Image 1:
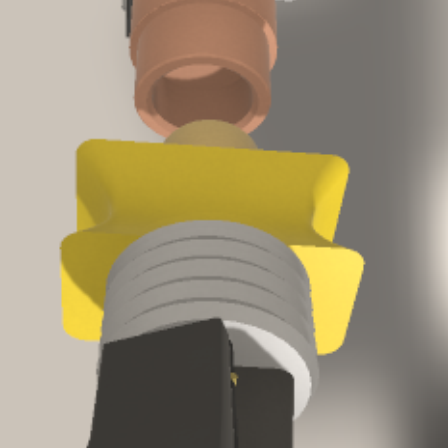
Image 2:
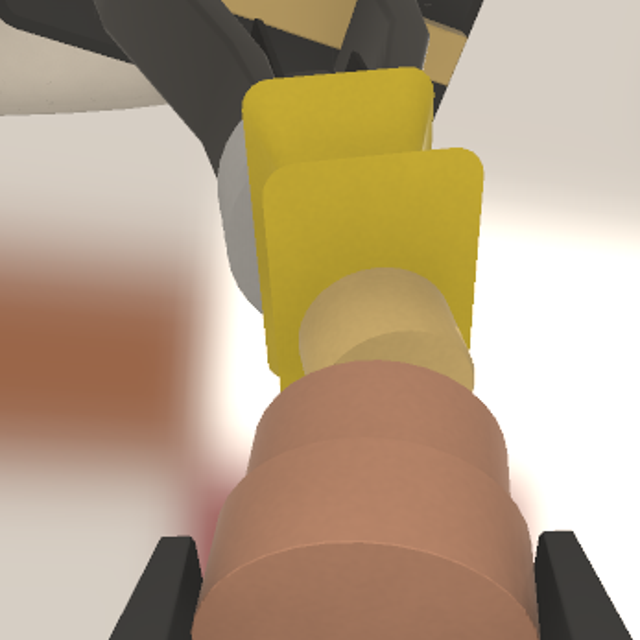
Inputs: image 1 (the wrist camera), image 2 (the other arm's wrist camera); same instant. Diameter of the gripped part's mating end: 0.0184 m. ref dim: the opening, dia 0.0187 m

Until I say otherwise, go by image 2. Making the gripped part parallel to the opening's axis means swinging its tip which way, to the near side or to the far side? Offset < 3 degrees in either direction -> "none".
none
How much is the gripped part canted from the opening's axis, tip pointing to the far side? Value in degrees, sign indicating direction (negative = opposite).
0
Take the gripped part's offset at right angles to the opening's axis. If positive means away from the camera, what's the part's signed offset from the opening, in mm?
+1.3 mm
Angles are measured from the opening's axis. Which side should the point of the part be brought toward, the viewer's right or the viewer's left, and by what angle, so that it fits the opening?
The viewer's left, 14°
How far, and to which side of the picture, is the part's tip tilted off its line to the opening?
14° to the right
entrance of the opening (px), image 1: (202, 103)
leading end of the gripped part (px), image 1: (208, 160)
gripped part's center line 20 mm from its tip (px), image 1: (208, 236)
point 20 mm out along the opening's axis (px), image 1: (201, 192)
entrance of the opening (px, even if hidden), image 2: (379, 460)
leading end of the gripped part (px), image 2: (396, 396)
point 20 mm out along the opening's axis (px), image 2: (388, 343)
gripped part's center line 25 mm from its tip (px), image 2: (355, 275)
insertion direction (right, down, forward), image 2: [-0.07, 0.68, -0.73]
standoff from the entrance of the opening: 11.9 mm
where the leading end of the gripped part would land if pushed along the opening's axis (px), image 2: (391, 470)
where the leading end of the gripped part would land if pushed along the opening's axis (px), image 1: (209, 108)
